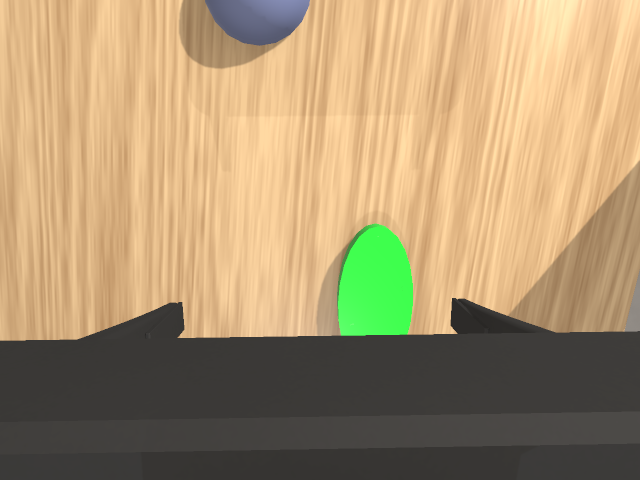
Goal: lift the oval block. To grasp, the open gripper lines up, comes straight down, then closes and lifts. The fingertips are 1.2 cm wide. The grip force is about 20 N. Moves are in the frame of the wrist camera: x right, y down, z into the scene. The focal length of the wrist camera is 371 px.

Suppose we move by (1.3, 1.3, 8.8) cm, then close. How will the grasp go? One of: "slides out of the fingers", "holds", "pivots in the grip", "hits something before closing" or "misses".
misses

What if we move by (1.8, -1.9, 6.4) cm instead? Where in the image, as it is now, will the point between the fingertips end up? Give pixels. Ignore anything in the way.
(349, 259)

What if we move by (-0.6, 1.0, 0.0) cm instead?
(304, 338)

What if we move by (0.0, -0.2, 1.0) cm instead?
(317, 303)

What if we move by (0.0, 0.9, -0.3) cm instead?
(317, 337)

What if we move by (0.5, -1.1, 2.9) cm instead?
(328, 278)

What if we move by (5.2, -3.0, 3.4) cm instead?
(423, 240)

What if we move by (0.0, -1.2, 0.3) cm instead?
(317, 283)

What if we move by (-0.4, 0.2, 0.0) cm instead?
(308, 319)
